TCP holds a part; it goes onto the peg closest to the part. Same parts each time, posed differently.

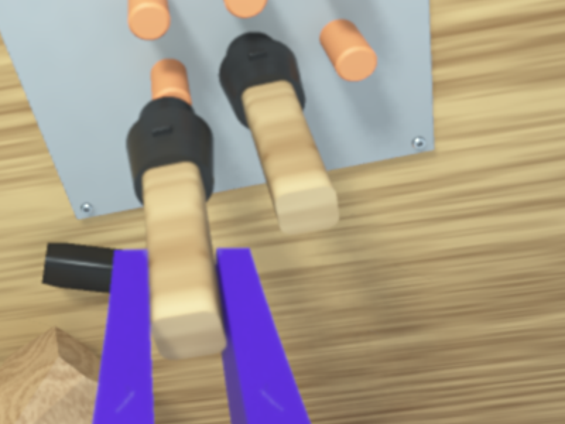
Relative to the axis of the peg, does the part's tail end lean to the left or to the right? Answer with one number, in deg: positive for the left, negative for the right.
0.0
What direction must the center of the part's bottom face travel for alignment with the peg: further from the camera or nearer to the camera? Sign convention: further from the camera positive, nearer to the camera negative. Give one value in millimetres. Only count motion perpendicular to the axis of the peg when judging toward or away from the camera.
0
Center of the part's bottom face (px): [167, 119]
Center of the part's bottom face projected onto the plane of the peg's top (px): [165, 105]
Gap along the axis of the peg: 7 mm

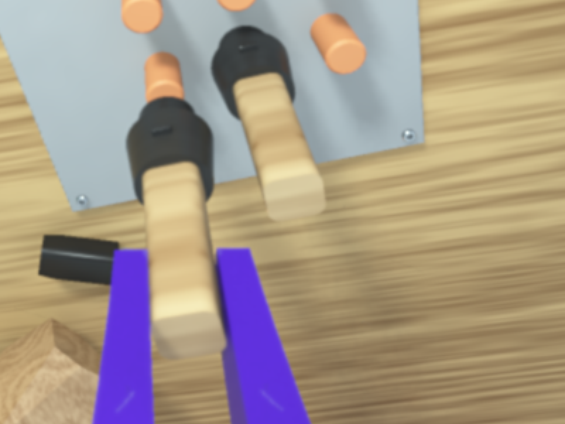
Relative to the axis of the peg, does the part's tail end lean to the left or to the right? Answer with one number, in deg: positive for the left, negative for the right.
0.0
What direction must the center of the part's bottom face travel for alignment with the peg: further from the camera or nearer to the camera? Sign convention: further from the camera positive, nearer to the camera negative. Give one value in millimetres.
0
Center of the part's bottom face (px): [167, 119]
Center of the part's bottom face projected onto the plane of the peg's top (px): [165, 98]
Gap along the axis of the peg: 11 mm

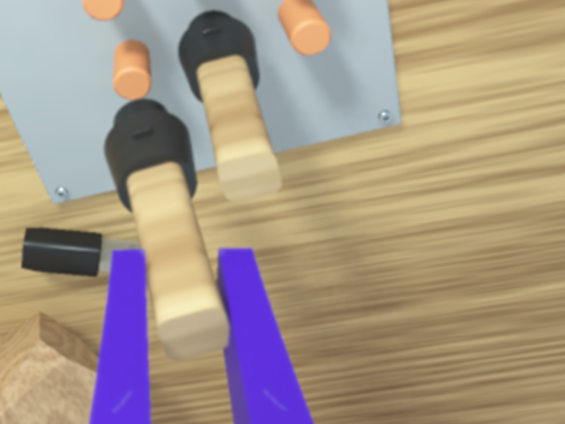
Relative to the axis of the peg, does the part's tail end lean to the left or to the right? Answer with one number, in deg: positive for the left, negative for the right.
-7.2
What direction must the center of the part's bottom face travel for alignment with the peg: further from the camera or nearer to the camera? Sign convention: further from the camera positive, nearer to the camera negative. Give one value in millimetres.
-4
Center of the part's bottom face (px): [141, 122]
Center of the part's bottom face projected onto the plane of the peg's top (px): [140, 97]
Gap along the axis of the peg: 13 mm
